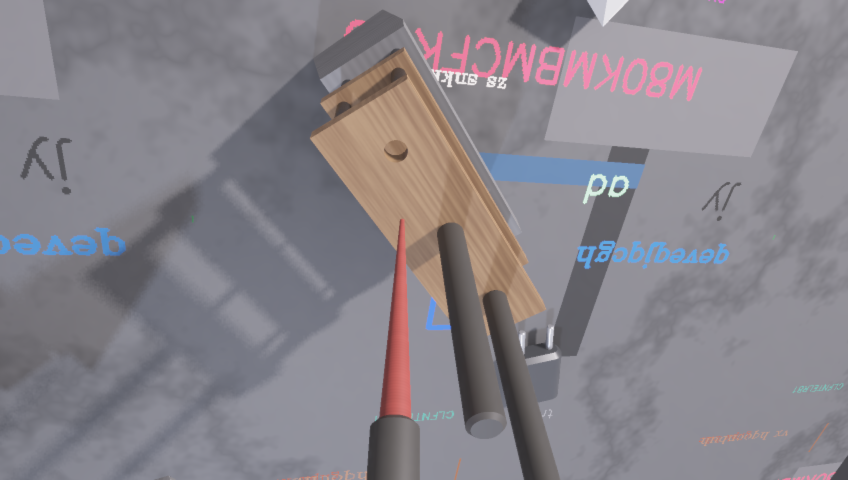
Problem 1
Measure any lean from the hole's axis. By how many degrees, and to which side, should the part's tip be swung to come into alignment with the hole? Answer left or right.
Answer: 3 degrees, left
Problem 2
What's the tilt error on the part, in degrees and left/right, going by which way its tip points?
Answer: 3° right
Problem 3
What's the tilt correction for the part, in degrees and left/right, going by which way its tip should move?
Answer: 3° left
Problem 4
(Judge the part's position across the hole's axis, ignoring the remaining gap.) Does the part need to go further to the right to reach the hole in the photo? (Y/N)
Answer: N
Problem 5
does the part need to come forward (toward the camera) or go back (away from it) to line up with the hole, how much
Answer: forward, 3.9 mm
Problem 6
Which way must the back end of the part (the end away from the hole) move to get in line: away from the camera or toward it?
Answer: Toward it
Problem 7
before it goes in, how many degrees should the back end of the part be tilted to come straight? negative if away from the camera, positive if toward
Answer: +11°
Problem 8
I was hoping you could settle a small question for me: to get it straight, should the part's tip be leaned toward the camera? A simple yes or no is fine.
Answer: No
